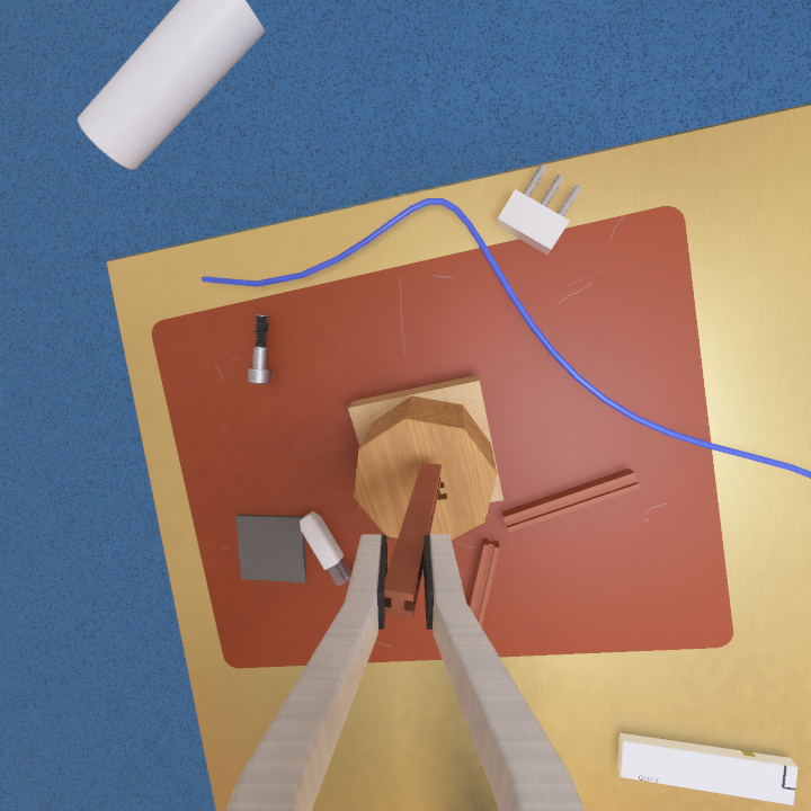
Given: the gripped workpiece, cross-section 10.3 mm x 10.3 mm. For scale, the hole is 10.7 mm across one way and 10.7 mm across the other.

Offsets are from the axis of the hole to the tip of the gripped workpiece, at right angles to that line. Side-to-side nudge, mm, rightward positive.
4 mm
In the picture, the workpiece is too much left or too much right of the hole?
Too much left
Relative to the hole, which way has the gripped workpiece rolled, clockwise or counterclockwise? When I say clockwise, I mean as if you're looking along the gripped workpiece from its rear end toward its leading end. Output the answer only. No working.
Clockwise
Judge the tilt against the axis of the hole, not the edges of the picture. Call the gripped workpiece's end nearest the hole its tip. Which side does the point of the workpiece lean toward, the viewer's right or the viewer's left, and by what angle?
The viewer's right, 4.2°
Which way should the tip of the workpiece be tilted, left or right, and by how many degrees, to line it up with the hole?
Left, 4.2 degrees
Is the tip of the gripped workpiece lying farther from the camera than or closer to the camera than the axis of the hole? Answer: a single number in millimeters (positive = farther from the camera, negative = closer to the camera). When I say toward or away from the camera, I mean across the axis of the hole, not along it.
-18
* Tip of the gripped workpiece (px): (431, 472)
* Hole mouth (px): (436, 492)
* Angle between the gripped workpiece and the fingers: 10.9 degrees
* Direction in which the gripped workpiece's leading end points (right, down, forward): [0.19, -0.35, 0.92]
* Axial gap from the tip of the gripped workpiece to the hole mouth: 11 mm
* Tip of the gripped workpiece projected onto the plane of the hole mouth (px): (432, 462)
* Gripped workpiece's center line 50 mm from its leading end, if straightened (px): (424, 533)
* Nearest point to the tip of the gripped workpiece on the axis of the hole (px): (435, 503)
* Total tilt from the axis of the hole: 4.5 degrees
